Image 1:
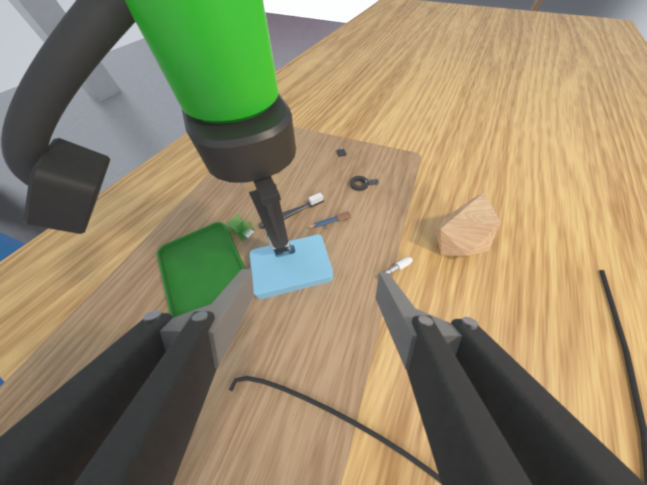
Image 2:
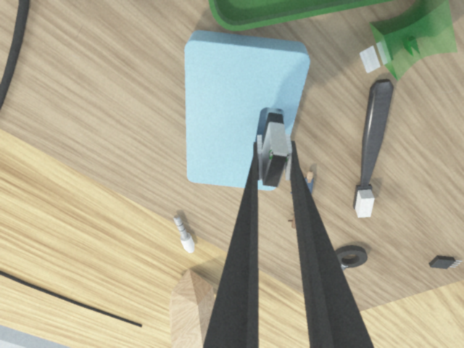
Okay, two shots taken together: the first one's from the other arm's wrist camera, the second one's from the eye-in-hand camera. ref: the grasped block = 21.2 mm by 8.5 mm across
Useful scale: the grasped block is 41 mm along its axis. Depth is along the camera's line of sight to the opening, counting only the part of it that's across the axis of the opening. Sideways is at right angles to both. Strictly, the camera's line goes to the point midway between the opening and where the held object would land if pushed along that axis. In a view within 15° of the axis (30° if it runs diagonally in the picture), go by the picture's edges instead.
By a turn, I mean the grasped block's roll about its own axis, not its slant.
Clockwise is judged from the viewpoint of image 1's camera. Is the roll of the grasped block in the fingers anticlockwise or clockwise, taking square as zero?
Clockwise
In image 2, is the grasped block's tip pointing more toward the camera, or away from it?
Away
